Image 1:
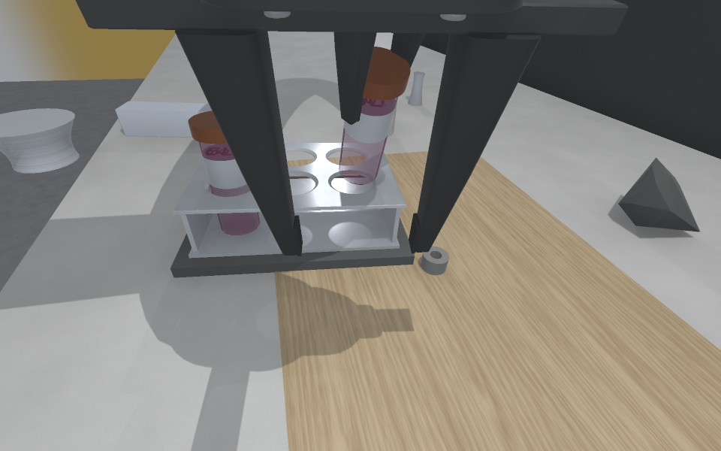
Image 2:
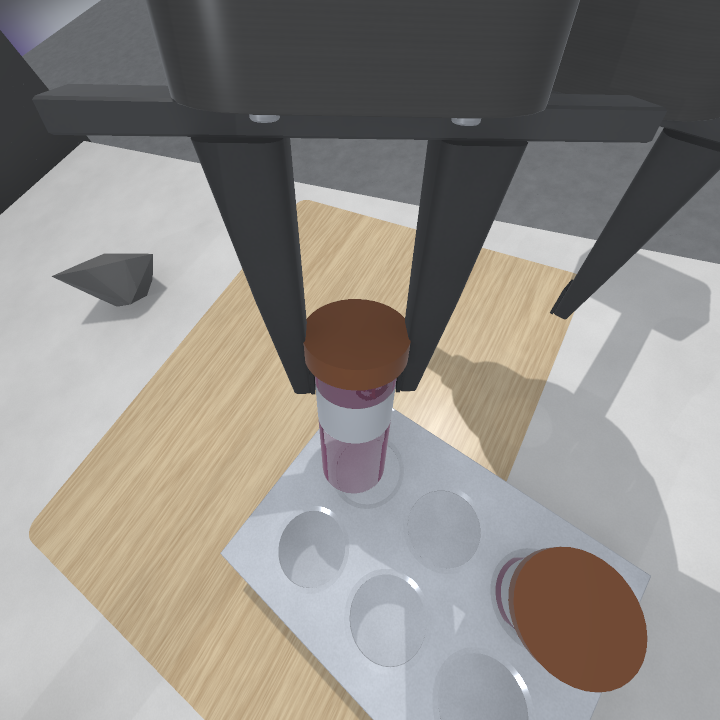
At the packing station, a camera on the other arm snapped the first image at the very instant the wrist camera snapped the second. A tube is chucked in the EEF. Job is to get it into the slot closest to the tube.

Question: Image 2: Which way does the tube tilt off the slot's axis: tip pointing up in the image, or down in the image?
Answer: down
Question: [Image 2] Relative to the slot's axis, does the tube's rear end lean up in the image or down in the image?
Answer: up
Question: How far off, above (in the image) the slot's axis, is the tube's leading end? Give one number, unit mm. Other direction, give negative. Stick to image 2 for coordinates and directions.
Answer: 1
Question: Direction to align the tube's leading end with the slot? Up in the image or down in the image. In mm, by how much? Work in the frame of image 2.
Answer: down, 1 mm
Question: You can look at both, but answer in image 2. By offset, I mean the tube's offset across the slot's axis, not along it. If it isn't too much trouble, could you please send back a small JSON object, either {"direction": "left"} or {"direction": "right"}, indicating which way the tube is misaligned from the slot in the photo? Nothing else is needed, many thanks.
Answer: {"direction": "left"}
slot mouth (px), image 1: (352, 181)
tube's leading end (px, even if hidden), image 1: (358, 170)
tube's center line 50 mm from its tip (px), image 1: (369, 111)
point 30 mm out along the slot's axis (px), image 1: (353, 140)
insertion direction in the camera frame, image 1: [-0.05, 0.80, 0.60]
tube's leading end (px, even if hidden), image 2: (353, 465)
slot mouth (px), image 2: (366, 469)
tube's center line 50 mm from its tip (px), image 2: (355, 391)
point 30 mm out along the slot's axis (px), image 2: (355, 453)
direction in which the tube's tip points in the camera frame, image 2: [-0.02, 0.71, 0.70]
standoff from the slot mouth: 7 mm
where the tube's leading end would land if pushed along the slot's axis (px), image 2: (356, 468)
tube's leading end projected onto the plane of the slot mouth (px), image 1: (357, 179)
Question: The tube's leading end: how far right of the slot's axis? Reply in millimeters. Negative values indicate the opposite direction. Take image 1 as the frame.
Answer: 4
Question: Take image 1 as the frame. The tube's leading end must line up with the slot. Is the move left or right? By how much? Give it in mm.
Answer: left, 4 mm
